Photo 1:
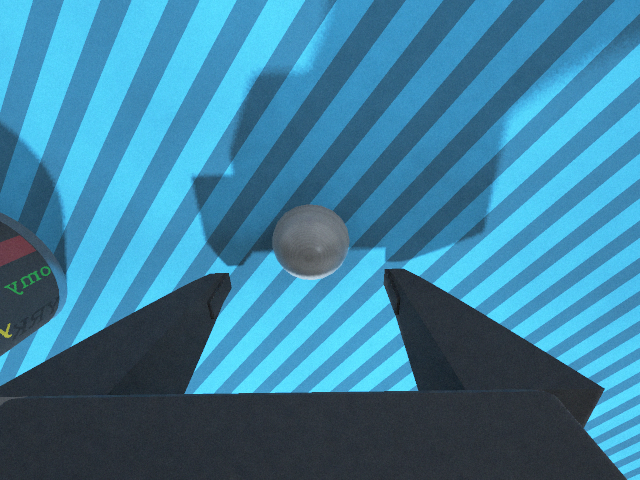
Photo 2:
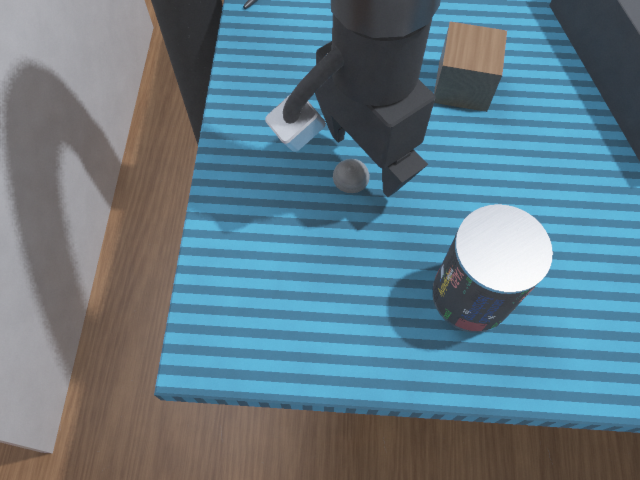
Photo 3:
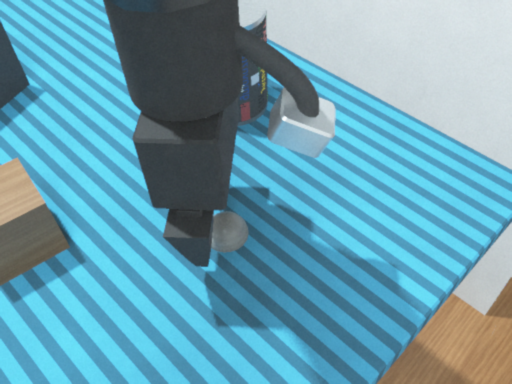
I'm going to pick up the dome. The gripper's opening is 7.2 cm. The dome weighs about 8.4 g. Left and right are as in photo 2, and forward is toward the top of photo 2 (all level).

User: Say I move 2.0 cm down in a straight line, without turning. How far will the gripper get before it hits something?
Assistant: About 1.4 cm
